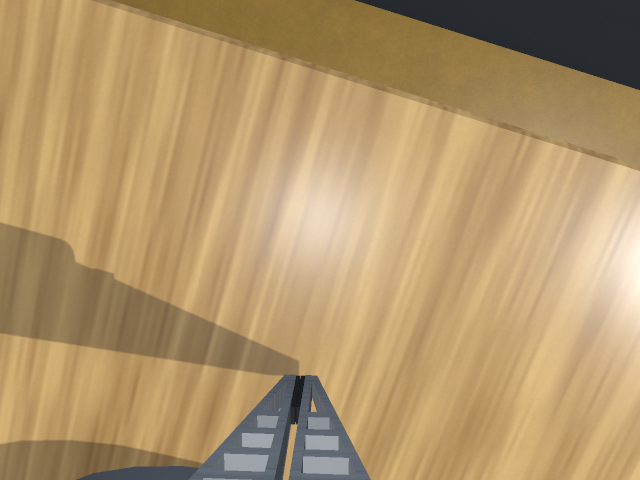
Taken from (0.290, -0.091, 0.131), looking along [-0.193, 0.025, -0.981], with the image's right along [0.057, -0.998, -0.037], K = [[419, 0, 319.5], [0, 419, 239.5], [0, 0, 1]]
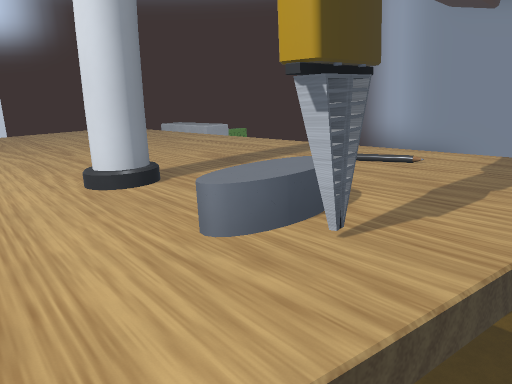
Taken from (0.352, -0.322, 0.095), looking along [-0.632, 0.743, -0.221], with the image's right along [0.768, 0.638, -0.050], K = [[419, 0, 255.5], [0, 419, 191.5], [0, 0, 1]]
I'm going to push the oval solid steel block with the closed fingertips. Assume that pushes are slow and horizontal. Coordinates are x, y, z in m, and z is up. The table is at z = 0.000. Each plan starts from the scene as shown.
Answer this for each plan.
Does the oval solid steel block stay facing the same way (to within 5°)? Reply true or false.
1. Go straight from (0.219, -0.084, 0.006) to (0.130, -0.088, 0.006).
false
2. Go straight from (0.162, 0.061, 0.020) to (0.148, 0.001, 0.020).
true
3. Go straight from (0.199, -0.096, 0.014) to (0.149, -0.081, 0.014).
false
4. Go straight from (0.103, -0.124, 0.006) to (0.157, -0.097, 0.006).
false
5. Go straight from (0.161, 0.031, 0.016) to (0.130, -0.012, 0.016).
false
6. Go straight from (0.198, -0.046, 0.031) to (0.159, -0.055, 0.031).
true
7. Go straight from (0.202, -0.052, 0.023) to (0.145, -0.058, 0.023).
true
